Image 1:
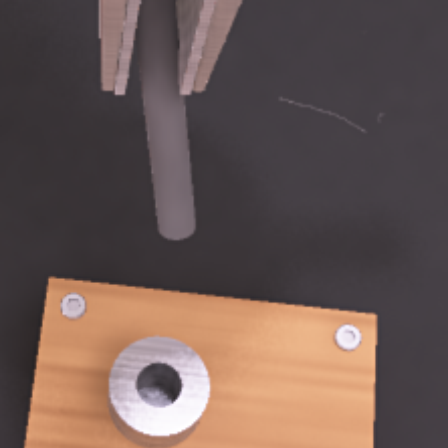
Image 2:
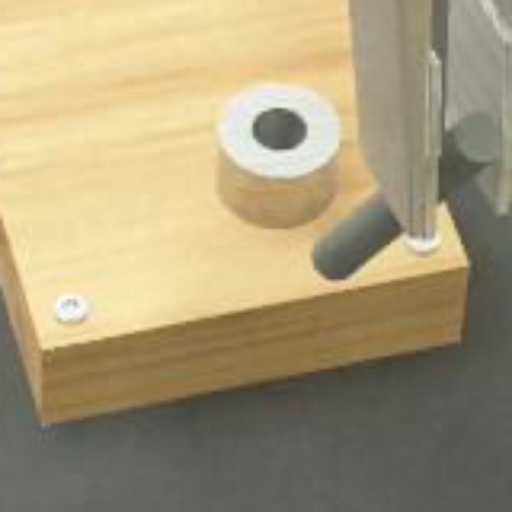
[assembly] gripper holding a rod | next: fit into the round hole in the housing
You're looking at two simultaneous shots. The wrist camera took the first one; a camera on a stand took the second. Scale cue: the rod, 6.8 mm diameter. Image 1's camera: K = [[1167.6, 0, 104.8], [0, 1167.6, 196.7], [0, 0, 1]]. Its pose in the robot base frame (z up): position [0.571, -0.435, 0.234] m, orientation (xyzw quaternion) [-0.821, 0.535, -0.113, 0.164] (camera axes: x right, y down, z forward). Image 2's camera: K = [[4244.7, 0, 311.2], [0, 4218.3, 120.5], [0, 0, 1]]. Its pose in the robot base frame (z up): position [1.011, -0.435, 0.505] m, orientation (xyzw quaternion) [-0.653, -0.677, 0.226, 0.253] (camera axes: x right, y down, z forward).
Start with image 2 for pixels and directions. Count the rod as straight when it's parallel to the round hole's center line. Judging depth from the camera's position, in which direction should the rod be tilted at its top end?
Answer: Away from the camera's position
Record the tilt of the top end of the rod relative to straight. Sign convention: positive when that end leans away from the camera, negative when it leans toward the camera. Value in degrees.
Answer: -20°
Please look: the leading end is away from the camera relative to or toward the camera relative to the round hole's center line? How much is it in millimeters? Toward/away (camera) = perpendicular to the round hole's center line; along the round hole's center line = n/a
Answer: Toward, 27 mm
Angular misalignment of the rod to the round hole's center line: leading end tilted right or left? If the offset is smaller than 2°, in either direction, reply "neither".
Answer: Left
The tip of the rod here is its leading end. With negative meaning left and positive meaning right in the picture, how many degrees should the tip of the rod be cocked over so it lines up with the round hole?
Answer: 17°
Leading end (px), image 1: (177, 226)
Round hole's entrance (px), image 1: (159, 385)
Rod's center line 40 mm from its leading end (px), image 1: (158, 45)
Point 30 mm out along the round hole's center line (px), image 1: (169, 337)
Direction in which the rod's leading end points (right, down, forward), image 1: [0.12, 0.74, 0.66]
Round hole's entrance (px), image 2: (279, 129)
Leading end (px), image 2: (334, 257)
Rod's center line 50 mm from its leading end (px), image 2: (460, 154)
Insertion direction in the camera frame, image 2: [-0.05, 0.64, 0.77]
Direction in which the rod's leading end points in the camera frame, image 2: [-0.32, 0.30, 0.90]
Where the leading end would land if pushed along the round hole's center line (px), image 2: (332, 280)
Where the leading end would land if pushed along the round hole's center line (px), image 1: (175, 237)
